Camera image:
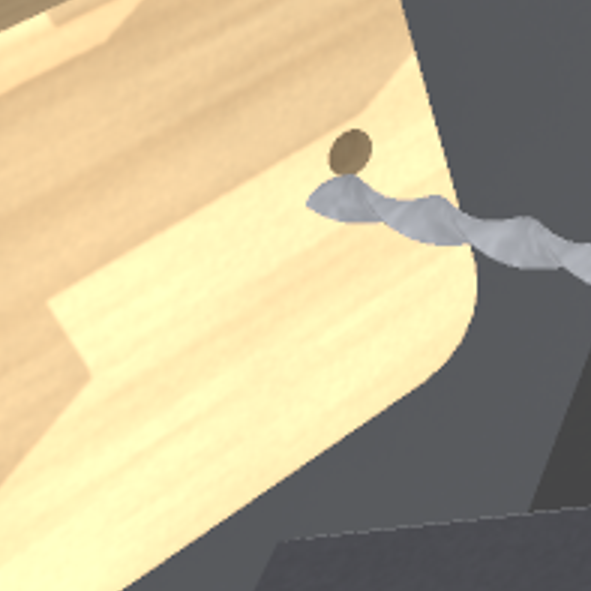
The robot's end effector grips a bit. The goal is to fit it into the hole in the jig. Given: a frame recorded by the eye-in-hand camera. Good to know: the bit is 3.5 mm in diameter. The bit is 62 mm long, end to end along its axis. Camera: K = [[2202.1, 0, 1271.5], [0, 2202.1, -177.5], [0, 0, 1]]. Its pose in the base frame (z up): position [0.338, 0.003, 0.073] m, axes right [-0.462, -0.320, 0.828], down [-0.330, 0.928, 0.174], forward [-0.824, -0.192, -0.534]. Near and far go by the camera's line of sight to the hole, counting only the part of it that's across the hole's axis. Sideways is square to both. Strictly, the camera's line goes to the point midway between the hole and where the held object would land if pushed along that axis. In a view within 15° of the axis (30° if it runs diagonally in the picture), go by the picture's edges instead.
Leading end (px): (325, 192)
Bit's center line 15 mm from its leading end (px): (471, 228)
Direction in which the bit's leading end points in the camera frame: [-0.89, -0.10, 0.45]
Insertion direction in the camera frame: [-0.83, -0.17, 0.53]
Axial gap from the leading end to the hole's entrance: 14 mm
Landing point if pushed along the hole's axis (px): (218, 145)
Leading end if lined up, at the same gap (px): (456, 197)
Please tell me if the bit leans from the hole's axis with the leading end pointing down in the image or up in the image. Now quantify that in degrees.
7 degrees down
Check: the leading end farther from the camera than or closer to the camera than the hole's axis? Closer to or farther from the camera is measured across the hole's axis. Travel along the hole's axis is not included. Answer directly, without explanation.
Closer
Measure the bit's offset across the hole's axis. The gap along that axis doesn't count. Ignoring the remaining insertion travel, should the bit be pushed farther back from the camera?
Yes.
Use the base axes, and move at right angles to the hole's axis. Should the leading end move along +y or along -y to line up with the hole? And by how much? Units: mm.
2 mm -y
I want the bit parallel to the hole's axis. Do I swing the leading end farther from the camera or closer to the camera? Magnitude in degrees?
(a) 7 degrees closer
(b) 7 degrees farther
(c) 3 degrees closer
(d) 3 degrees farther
d
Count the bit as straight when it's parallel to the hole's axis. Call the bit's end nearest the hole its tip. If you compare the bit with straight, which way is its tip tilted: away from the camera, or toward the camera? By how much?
Toward the camera, 3 degrees
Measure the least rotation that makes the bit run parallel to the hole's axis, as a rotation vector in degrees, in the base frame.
[-6, 4, 0]
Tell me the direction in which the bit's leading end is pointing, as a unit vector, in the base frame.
[0.07, 0.11, -0.99]
